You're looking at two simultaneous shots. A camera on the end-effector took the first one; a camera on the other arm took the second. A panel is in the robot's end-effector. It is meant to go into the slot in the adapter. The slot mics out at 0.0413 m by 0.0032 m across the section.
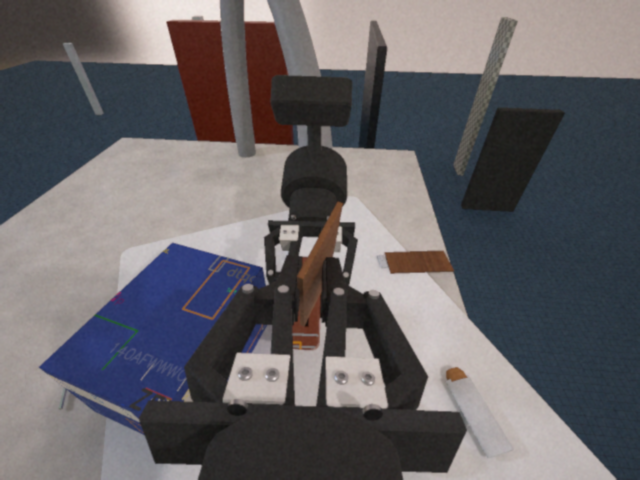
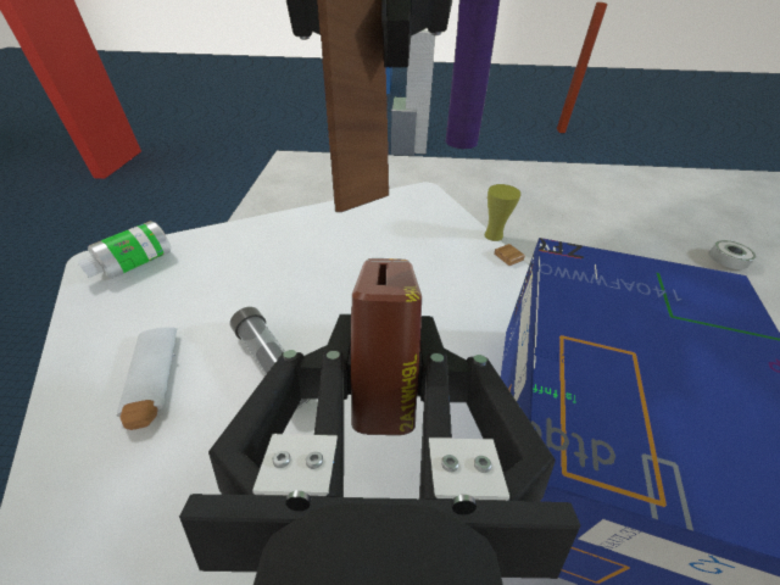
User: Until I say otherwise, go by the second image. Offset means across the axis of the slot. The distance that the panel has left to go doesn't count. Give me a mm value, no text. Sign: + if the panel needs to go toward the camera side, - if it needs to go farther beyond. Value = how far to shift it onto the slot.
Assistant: 4.2
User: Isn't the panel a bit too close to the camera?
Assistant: No
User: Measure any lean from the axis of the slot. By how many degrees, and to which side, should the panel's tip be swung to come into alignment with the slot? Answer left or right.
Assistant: 3.5 degrees, left
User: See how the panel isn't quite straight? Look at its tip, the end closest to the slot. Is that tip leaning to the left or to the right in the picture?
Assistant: Right
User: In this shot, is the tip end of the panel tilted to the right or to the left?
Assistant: It's tilted to the right.
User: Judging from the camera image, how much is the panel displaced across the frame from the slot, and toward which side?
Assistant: 7.3 mm toward the left
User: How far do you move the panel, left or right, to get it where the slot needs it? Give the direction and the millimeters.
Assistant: 7.3 mm right
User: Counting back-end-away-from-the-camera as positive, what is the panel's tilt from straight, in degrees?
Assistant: -7.4 degrees
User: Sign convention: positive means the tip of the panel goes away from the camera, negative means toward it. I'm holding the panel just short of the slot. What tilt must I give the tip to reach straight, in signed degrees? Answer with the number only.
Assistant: -7.4
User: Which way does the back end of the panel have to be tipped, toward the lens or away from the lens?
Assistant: Away from the lens
